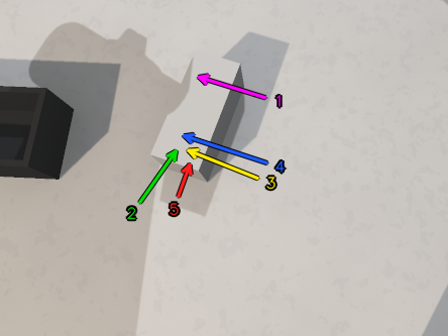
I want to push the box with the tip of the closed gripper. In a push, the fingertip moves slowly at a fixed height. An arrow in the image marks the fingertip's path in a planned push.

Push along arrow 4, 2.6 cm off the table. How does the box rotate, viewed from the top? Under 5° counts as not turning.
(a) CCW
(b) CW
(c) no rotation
b
